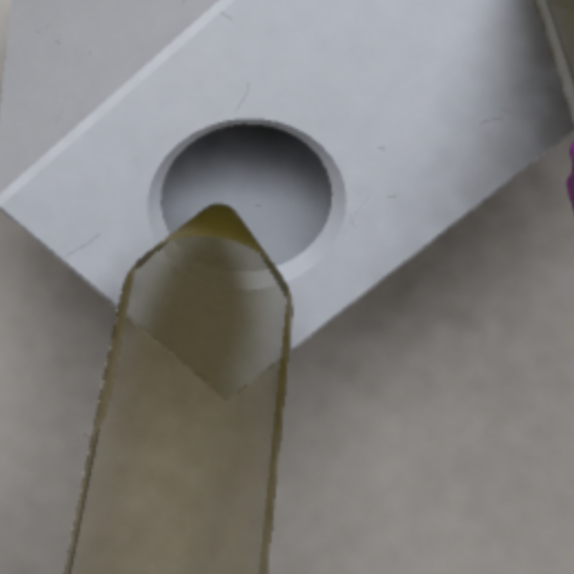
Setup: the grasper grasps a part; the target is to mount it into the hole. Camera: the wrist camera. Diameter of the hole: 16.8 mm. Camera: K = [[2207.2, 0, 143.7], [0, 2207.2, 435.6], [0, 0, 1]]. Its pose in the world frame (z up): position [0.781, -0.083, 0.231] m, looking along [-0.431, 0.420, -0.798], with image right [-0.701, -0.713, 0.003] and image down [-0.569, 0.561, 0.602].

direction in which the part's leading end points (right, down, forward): [0.11, -0.63, 0.77]
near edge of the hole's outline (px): (242, 130)
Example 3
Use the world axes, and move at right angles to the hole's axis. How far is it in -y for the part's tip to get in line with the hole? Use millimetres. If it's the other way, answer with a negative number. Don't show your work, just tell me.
2.9
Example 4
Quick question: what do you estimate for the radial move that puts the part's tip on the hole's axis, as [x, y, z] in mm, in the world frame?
[-0.9, -2.9, 0.0]
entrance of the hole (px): (246, 206)
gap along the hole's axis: 0.4 mm
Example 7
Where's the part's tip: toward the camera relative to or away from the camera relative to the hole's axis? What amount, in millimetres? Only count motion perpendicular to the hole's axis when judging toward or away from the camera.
away, 1.2 mm
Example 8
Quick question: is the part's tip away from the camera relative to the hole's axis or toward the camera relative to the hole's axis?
away
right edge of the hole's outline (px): (332, 200)
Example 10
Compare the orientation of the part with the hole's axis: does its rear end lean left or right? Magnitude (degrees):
left, 7°
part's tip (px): (219, 220)
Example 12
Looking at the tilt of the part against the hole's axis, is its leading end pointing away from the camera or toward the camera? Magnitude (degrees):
toward, 2°
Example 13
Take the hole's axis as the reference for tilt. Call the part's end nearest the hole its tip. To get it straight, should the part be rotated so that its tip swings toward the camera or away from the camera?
Away from the camera
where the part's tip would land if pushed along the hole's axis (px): (219, 218)
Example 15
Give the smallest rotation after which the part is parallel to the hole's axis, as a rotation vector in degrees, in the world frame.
[6, -3, 0]
